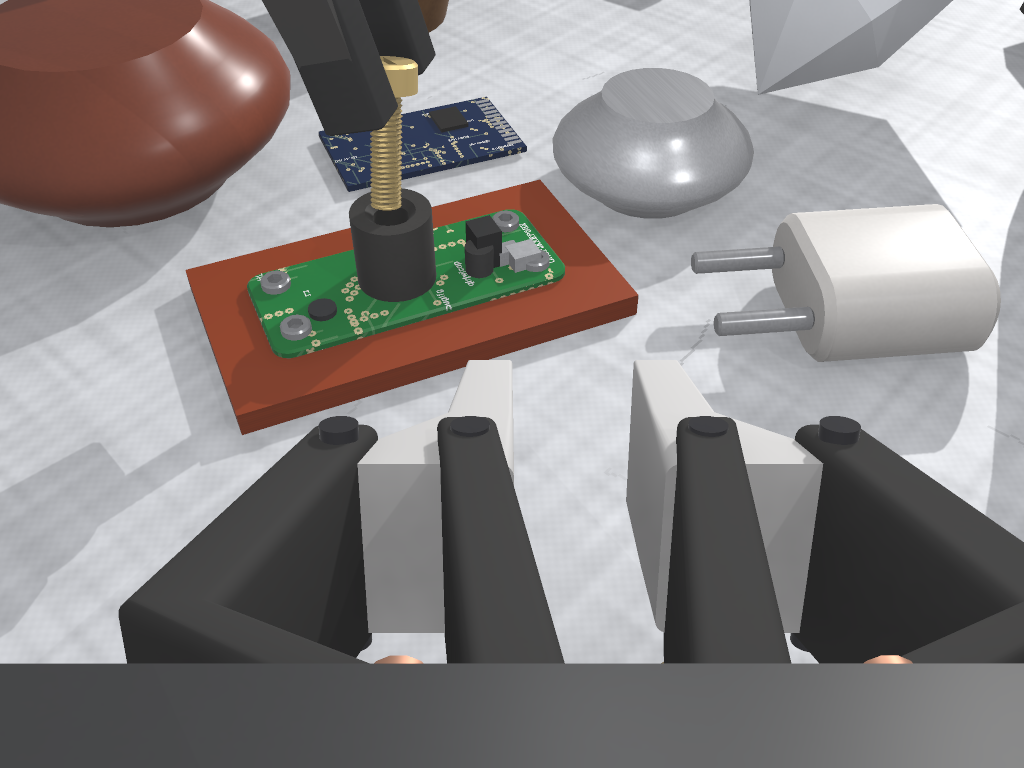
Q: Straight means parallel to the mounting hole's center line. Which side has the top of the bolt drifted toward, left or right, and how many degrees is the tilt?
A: Right, 6.0°

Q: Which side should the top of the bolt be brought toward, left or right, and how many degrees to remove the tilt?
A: Left, 6.0°

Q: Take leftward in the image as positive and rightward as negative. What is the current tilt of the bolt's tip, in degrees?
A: 6.0°

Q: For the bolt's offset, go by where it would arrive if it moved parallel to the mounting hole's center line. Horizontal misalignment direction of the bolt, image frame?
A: left

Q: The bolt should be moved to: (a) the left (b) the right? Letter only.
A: b

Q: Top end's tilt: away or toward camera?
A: away
